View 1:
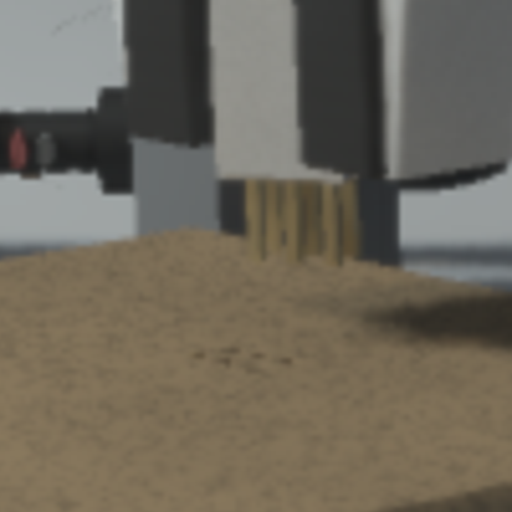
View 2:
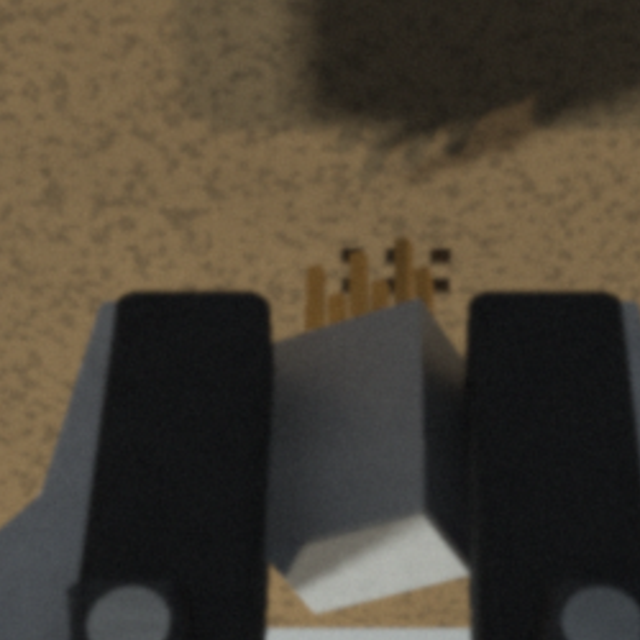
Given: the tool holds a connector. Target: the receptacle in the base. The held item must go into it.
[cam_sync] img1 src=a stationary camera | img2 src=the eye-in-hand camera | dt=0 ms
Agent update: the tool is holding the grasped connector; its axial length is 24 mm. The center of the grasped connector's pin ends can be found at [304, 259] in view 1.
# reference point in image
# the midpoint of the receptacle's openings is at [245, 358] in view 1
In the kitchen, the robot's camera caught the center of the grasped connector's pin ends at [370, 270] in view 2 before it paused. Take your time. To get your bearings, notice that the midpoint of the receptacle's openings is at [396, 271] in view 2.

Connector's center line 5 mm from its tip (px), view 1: [302, 200]
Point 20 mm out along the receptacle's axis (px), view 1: [235, 120]
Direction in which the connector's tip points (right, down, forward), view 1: [0.07, 0.99, 0.15]
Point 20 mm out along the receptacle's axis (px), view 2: [398, 487]
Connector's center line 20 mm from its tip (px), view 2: [368, 505]
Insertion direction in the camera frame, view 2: [0.00, -0.67, 0.75]
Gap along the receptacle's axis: 6.9 mm
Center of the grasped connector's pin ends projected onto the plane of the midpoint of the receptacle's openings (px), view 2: [370, 201]
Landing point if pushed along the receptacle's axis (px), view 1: [308, 340]

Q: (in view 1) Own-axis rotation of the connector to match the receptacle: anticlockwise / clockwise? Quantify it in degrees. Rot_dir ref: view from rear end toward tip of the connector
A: Clockwise, 25°

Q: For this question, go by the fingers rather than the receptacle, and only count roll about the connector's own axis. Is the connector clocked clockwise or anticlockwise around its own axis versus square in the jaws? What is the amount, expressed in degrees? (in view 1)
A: Anticlockwise, 25°

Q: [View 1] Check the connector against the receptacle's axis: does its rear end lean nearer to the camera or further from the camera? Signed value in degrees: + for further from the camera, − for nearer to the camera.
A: 0

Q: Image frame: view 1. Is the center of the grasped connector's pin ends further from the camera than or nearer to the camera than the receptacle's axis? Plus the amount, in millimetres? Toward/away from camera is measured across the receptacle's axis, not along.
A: Further, 6.6 mm

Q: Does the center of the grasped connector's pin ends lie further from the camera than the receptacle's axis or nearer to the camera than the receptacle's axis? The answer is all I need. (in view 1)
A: Further

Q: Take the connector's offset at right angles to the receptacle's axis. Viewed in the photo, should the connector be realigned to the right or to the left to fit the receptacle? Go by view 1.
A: Left

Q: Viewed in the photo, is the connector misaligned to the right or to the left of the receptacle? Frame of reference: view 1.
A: Right

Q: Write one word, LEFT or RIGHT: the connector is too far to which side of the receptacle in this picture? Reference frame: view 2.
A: LEFT

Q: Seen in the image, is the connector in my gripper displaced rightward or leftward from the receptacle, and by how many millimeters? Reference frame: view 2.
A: Leftward, 2.0 mm

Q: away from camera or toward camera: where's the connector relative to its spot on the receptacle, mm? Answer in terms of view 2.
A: toward camera, 8.1 mm
